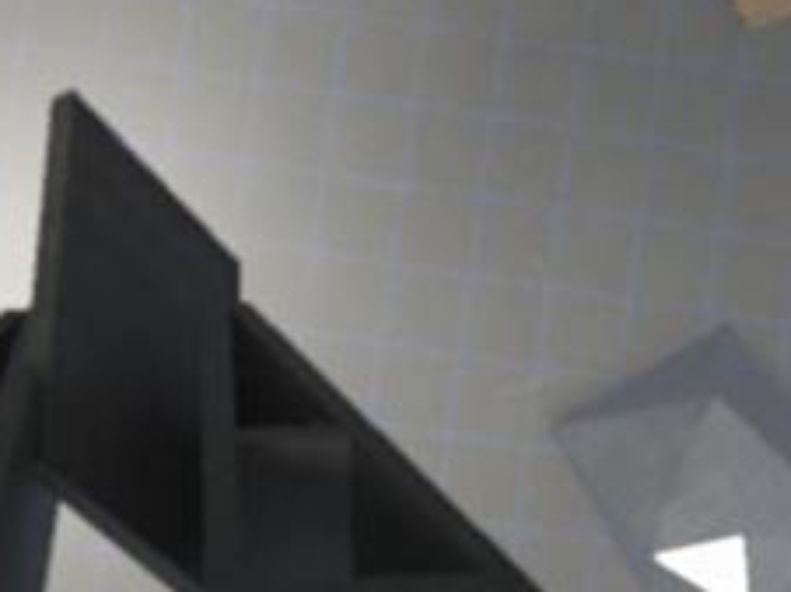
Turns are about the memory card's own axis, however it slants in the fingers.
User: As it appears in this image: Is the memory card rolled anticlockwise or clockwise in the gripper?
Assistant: anticlockwise

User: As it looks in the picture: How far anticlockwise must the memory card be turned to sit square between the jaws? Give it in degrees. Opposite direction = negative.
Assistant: -31

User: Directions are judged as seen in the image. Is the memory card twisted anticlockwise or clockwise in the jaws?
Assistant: anticlockwise

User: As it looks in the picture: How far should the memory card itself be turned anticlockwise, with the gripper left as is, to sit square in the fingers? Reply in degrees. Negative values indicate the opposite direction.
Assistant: -31
